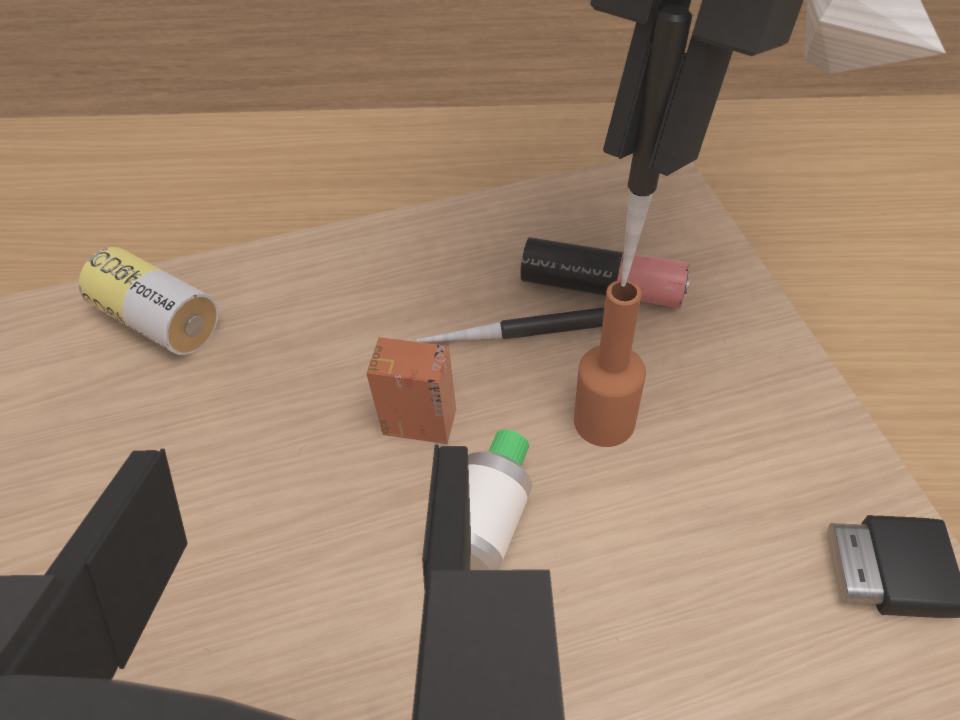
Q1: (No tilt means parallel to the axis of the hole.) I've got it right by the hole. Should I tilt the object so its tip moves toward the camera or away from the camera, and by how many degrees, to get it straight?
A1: Tip away from the camera, 7°
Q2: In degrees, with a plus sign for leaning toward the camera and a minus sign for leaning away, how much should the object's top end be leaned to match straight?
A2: +7°
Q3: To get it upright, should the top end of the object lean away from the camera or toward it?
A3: toward
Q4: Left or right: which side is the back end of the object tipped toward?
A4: Right
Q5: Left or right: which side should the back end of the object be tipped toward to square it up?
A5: Left
